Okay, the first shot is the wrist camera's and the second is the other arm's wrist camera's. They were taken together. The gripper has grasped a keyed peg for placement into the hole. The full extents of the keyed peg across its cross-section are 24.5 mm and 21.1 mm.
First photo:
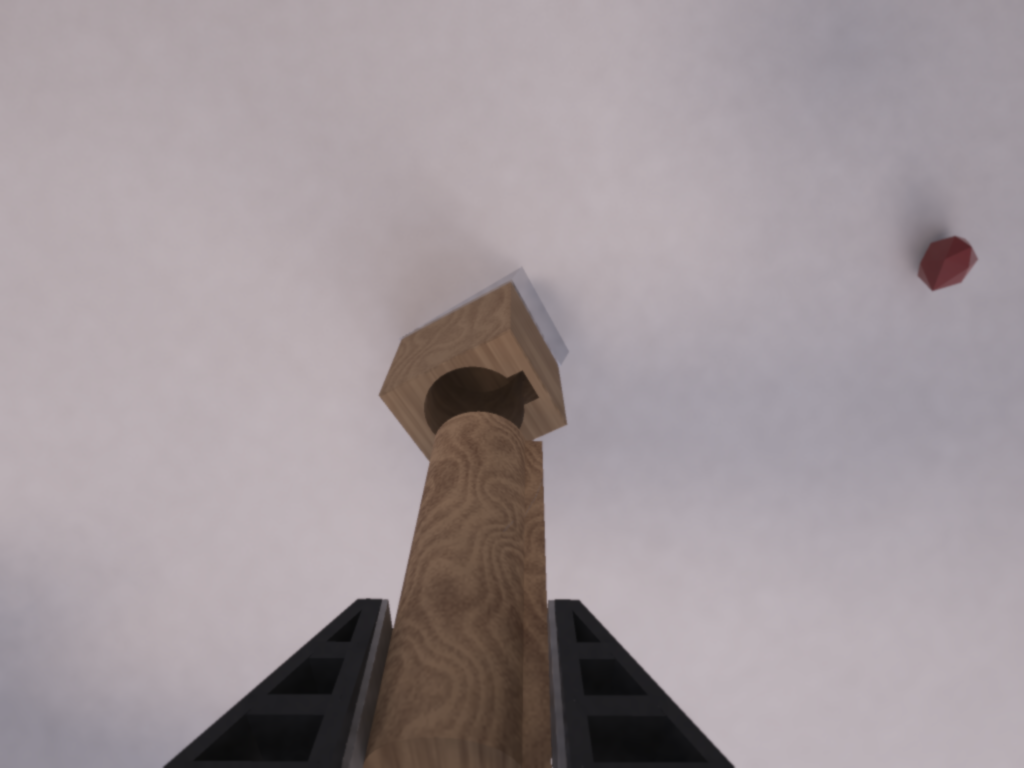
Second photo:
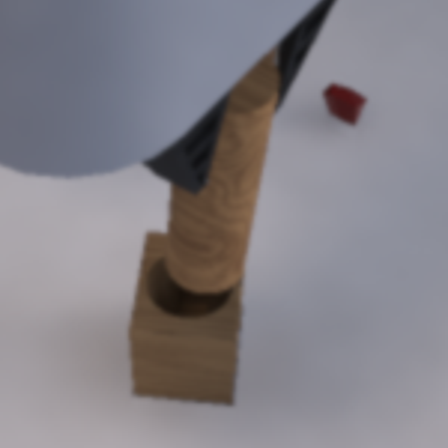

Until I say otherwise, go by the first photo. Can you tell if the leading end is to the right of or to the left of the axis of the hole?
right
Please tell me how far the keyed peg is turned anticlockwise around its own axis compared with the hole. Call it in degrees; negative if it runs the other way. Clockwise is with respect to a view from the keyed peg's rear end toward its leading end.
-29
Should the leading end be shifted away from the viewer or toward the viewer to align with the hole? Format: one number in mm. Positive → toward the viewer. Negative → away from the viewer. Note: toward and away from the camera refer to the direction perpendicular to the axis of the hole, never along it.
3.4
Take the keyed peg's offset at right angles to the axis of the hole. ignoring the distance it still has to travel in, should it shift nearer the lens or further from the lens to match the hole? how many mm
nearer the lens, 3.4 mm
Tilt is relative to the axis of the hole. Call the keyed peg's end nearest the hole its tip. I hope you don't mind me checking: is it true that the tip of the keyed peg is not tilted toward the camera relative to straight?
No
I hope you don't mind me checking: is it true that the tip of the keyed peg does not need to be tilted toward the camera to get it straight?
Yes
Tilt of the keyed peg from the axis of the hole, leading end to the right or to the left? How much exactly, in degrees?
right, 1°
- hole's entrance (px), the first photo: (474, 411)
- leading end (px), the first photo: (480, 449)
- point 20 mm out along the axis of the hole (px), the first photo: (468, 461)
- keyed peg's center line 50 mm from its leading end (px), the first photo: (456, 663)
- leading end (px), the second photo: (205, 260)
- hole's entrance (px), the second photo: (189, 282)
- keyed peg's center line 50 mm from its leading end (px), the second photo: (222, 128)
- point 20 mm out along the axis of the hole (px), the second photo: (190, 234)
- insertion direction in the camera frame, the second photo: [0.05, 0.58, 0.81]
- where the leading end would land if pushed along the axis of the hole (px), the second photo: (204, 284)
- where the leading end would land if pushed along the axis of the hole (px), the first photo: (482, 423)
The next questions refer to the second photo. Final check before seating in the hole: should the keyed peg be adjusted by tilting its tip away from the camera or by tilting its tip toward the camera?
It should be adjusted by tilting its tip 4° toward the camera.
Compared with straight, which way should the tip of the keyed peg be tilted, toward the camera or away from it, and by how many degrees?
Toward the camera, 4°
